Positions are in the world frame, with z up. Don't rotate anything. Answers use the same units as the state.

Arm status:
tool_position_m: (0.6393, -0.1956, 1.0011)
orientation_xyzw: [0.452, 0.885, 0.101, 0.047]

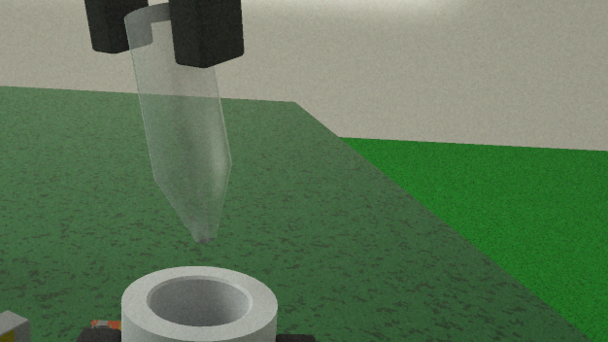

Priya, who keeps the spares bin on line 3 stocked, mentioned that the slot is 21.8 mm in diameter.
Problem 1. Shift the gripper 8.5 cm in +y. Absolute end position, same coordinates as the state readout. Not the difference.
(0.6393, -0.1106, 1.0011)
